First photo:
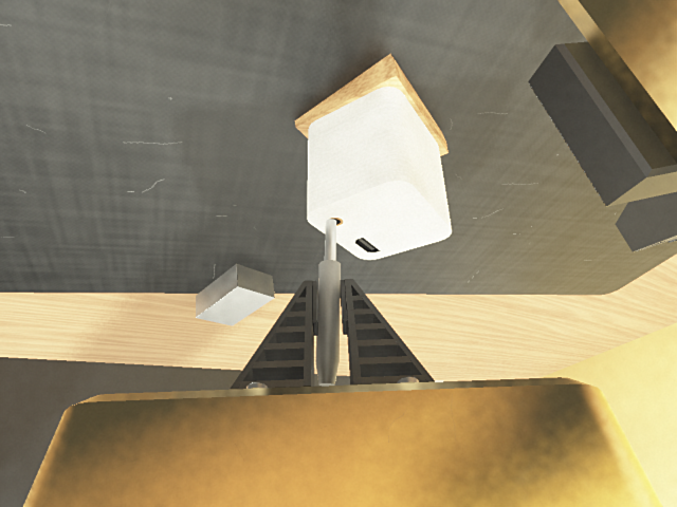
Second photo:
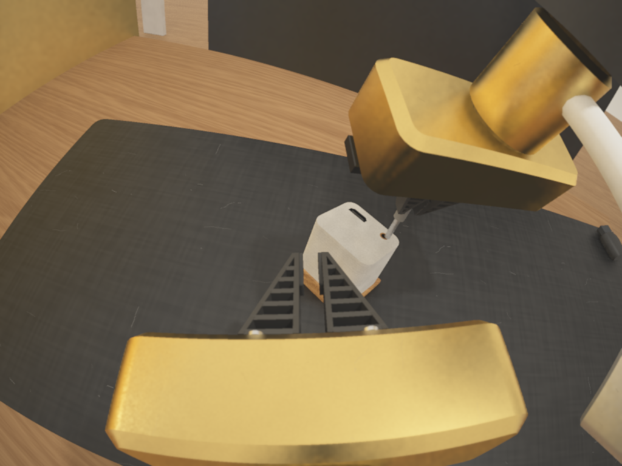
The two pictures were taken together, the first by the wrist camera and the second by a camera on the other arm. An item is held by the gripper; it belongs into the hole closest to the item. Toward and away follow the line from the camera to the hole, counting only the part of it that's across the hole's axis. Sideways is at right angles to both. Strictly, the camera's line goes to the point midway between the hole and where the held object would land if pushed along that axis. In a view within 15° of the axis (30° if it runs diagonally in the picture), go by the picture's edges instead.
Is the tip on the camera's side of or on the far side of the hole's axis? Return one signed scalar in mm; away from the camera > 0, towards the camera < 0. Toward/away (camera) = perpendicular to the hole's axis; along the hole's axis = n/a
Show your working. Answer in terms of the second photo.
The second photo: tip at (386, 237), hole at (384, 236)
The first photo: tip at (331, 220), hole at (334, 221)
Let g be the gap along the axis, d the offset away from the second photo's camera, and s the offset to the right in the second photo
s ≈ 1.9 mm
In the second photo it looks 0.1 mm out along the axis: 0.8 g + 0.6 d = 0.1
In the first photo it looks -1.4 mm across the axis (right is positive): -0.66 d - 0.75 s = -1.4
Solving: g = 0.2 mm, d = 0.0 mm
=> 0.0
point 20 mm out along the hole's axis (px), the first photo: (335, 270)
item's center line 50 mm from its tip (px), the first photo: (327, 355)
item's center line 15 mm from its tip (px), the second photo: (396, 221)
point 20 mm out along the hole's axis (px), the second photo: (396, 214)
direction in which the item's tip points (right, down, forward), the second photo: [-0.29, 0.69, 0.66]
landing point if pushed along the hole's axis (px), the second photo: (386, 237)
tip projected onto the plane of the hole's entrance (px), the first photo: (331, 219)
